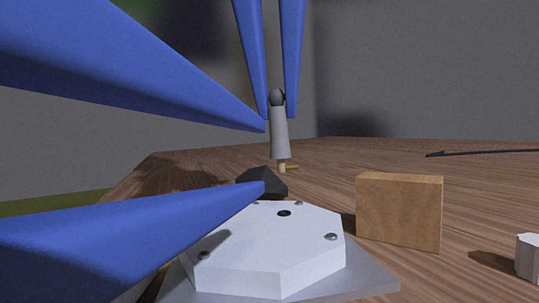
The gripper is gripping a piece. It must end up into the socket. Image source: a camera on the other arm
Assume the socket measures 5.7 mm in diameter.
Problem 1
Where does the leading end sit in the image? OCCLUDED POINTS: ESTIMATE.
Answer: (281, 172)

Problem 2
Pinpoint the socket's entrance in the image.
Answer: (284, 212)

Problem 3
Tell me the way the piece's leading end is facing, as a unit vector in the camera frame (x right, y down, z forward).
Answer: [0.08, 0.99, 0.13]

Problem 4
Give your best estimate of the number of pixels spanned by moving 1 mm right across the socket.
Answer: 1.5

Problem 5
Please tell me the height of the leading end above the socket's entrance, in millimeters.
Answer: 29 mm

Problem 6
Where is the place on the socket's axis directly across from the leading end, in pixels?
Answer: (281, 171)

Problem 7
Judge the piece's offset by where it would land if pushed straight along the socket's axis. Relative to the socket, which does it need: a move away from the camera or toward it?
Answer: away

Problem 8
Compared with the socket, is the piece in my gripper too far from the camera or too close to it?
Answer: It's too close to the camera.

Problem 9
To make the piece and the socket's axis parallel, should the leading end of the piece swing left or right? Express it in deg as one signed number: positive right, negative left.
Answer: -1

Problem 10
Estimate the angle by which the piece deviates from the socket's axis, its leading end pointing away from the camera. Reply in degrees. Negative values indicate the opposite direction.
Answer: -1
